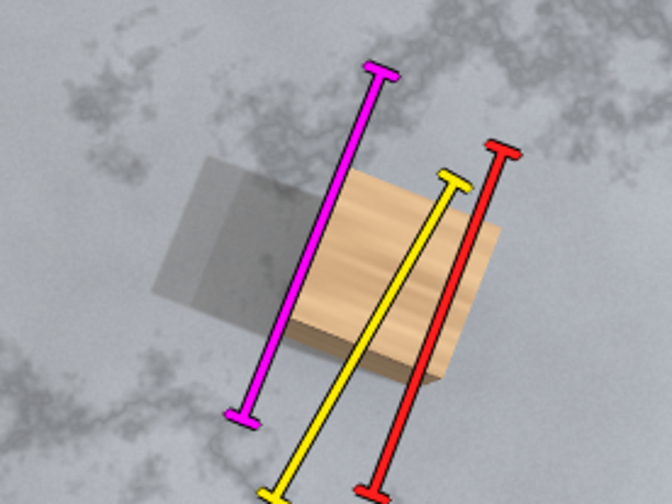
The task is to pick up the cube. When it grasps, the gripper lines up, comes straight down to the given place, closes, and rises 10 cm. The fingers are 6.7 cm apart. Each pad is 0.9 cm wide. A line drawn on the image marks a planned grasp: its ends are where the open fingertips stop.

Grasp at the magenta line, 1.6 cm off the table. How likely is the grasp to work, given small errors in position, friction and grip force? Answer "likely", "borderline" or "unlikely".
likely
